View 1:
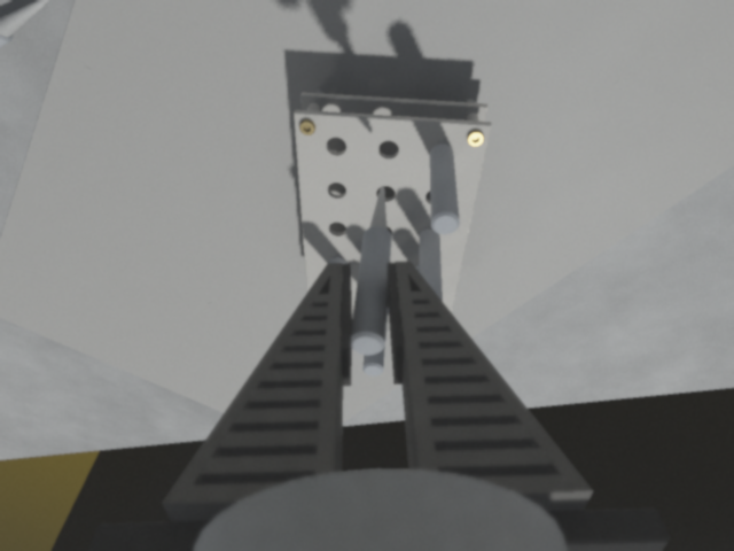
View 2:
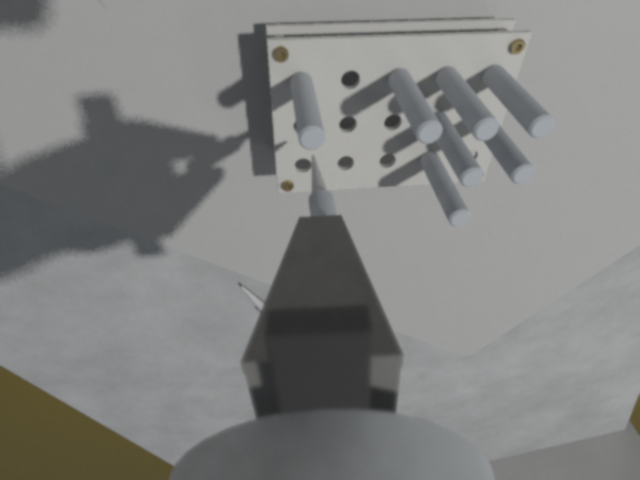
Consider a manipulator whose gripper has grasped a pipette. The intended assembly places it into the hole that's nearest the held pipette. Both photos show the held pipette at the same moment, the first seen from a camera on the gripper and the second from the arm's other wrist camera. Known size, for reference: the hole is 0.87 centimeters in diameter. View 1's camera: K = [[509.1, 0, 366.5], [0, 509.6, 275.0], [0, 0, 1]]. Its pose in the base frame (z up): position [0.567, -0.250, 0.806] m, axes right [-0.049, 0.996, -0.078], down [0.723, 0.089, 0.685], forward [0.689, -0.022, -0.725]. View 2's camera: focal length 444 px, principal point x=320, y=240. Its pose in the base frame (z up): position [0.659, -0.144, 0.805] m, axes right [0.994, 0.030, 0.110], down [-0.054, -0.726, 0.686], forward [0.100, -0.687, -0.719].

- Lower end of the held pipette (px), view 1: x=382, y=187
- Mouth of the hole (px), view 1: x=388, y=150
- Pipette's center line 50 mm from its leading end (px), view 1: x=373, y=275
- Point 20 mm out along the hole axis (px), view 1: x=386, y=176
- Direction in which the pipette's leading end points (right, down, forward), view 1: [0.08, -0.68, 0.72]
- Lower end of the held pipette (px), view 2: x=313, y=156
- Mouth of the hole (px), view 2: x=302, y=126
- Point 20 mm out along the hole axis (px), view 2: x=305, y=149
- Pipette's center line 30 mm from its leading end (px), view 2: x=320, y=198
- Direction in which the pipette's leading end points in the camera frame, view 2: [-0.11, -0.69, 0.72]
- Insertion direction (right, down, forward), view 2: [-0.11, -0.69, 0.72]
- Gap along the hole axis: 24 mm
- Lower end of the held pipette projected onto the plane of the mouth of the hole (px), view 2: x=308, y=128
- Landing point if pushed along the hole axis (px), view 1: x=385, y=155

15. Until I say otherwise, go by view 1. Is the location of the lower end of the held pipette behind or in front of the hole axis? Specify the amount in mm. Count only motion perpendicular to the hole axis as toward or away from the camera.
Behind, 3 mm

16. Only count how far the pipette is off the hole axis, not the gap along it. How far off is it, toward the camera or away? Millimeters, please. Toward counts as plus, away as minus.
-3 mm

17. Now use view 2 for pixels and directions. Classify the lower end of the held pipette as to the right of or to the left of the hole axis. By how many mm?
Right, 3 mm
